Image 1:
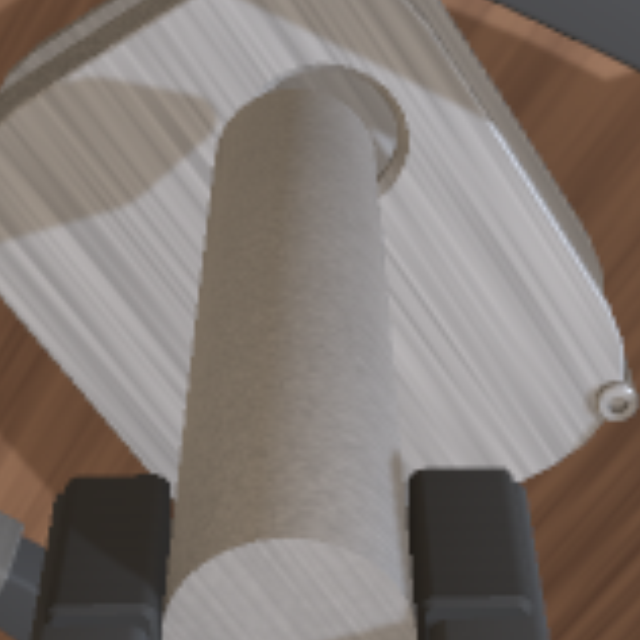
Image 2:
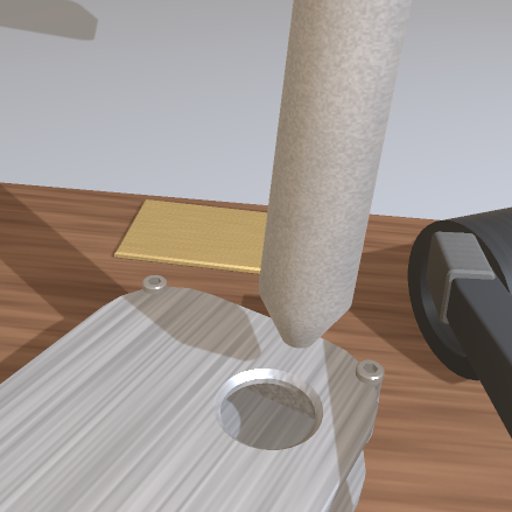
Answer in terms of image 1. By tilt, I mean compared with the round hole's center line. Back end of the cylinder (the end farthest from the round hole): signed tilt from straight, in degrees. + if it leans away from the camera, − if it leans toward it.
-3°
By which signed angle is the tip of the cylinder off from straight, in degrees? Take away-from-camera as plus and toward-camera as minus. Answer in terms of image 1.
+3°
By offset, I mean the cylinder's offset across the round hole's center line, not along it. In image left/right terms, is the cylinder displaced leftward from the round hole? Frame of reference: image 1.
Yes
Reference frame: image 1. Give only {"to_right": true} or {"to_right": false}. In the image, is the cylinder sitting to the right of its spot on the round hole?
{"to_right": false}
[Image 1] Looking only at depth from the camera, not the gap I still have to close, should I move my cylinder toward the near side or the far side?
Toward the far side.
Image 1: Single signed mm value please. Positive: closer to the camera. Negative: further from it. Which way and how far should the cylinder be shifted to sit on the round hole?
-7.3
